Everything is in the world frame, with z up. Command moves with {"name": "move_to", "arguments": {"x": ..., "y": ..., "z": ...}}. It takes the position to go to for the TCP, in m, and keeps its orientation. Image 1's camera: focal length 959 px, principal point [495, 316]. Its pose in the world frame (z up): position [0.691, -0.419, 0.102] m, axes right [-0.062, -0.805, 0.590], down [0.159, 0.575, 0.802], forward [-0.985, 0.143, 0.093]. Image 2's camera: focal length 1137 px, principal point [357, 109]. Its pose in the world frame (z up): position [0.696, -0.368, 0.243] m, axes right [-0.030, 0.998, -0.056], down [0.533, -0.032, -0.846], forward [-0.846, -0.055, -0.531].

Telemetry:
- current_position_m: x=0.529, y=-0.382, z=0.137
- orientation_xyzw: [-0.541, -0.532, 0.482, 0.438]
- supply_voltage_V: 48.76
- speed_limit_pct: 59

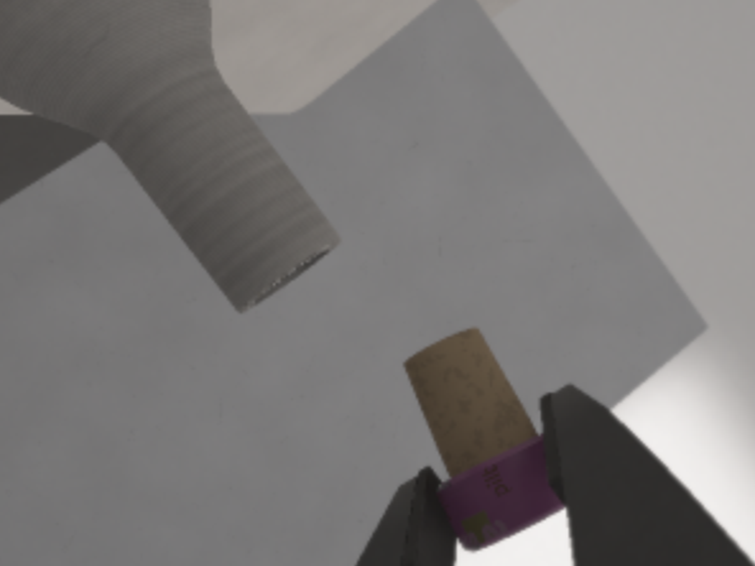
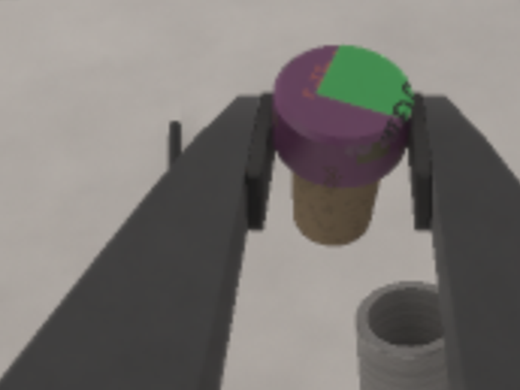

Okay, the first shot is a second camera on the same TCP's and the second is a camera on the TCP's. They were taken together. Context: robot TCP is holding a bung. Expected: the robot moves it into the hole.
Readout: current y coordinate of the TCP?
-0.382
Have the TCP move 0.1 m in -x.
{"name": "move_to", "arguments": {"x": 0.429, "y": -0.382, "z": 0.137}}
